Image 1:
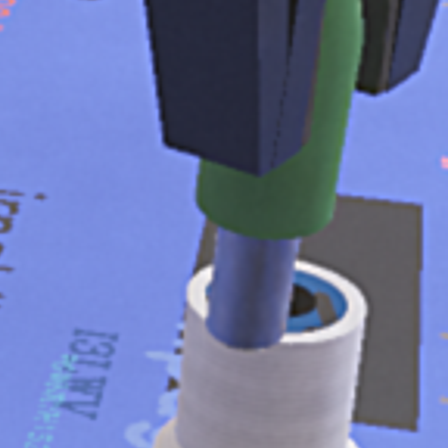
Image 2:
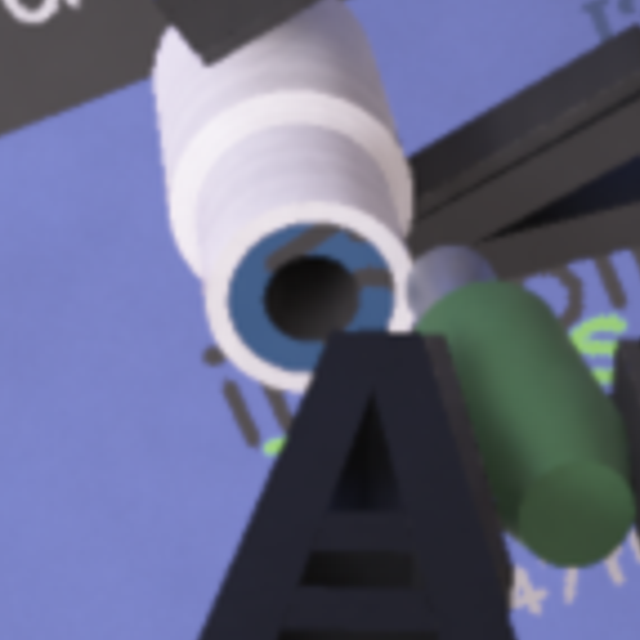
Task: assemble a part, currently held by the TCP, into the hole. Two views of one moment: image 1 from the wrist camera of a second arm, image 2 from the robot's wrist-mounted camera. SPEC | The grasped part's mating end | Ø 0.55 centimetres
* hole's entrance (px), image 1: (276, 298)
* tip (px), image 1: (243, 336)
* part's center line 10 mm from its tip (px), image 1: (261, 215)
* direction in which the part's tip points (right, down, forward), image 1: [-0.02, 0.84, 0.54]
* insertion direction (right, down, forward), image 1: [-0.01, 0.89, 0.45]
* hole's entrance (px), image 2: (311, 298)
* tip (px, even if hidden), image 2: (446, 283)
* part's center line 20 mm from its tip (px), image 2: (524, 422)
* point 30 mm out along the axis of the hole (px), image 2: (366, 559)
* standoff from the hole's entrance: 1.0 mm
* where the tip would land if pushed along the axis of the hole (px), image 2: (444, 275)
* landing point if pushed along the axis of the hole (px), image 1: (242, 348)

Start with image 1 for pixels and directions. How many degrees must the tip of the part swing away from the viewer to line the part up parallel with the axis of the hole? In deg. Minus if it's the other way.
-6

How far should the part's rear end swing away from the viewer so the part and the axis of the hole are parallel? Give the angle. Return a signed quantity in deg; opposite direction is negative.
6

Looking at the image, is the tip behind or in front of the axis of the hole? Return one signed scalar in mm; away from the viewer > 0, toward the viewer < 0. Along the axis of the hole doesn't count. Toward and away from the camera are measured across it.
-7.9

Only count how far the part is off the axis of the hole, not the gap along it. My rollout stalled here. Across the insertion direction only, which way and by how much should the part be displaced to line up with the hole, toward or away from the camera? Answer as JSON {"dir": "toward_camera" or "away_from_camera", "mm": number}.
{"dir": "away_from_camera", "mm": 7.9}

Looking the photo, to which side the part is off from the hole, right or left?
Left

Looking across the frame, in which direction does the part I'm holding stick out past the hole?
To the left.
